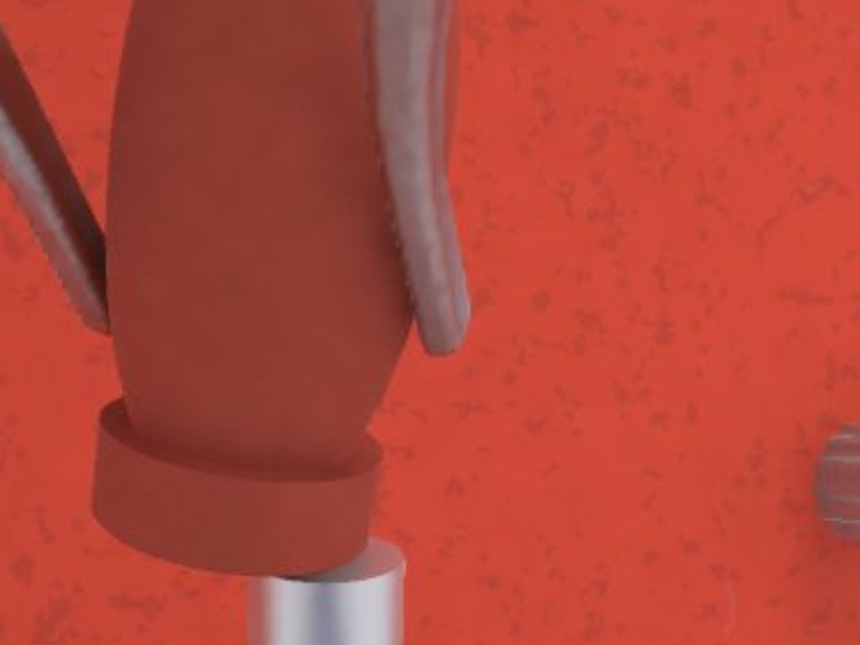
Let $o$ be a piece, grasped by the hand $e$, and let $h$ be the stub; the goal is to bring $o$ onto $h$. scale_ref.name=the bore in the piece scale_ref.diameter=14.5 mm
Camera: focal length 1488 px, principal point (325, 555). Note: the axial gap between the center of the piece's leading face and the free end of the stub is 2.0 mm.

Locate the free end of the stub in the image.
(325, 556)
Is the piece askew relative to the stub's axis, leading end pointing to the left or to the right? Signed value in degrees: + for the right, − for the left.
-8
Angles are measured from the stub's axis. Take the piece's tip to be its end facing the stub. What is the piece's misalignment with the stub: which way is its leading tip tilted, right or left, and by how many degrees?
Left, 8 degrees
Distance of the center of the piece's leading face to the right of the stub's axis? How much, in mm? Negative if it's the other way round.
-8.0
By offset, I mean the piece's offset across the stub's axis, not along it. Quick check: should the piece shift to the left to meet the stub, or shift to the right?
It should shift to the right.
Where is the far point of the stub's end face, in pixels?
(322, 532)
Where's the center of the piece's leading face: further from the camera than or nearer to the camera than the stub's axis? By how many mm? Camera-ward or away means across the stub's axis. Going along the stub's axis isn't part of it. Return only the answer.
3.8 mm further
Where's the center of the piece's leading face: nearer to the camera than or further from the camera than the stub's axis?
Further
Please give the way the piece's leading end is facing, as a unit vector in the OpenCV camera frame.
[-0.15, 0.92, 0.37]
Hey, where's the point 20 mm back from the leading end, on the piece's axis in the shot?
(261, 294)
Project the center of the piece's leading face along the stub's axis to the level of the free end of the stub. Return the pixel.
(231, 543)
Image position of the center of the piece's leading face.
(230, 521)
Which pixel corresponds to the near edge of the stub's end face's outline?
(327, 583)
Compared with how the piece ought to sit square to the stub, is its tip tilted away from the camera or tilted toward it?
Away from the camera
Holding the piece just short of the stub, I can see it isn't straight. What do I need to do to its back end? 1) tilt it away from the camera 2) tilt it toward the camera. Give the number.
1
